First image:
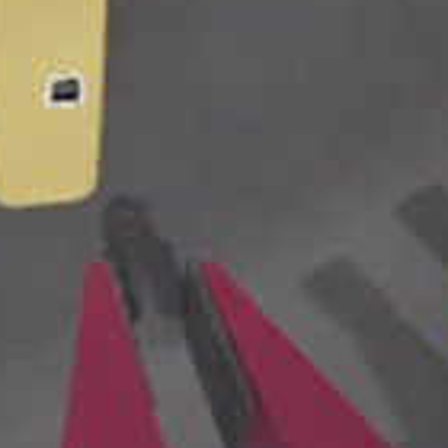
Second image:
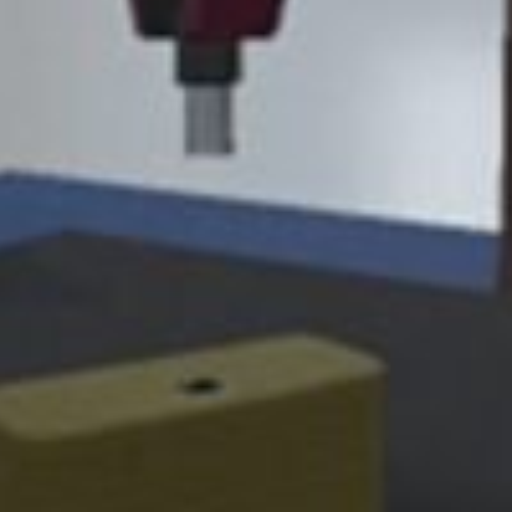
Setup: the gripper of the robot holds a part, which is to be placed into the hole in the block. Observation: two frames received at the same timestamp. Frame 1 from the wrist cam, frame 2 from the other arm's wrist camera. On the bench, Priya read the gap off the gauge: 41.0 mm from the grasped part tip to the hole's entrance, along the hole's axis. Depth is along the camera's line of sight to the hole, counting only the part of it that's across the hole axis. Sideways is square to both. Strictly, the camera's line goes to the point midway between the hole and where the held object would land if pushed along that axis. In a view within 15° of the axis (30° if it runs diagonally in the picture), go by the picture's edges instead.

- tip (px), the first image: [124, 209]
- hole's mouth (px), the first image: [65, 90]
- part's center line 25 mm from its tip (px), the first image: [152, 311]
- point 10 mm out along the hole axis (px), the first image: [75, 116]
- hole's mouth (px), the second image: [201, 386]
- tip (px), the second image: [210, 156]
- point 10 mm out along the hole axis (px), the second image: [200, 332]
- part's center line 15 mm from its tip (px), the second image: [208, 67]
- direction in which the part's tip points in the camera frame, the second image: [0.02, 1.00, 0.01]
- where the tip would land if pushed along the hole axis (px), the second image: [212, 388]
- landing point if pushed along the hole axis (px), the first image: [72, 85]

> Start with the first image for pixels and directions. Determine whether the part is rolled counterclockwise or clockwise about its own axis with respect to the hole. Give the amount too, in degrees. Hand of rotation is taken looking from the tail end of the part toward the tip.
Hard to tell from this view: somewhere between 45° clockwise and 15° clockwise. A closer look or another angle would help.

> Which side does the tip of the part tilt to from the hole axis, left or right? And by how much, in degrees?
right, 5°

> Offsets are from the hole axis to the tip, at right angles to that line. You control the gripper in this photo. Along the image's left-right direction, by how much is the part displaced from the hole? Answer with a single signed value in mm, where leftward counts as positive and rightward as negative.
-2.0 mm

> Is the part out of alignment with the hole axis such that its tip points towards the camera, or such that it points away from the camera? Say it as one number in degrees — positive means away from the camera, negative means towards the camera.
6

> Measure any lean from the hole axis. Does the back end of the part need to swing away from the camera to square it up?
Yes

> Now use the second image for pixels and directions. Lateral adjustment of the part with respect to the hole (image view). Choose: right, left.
Left
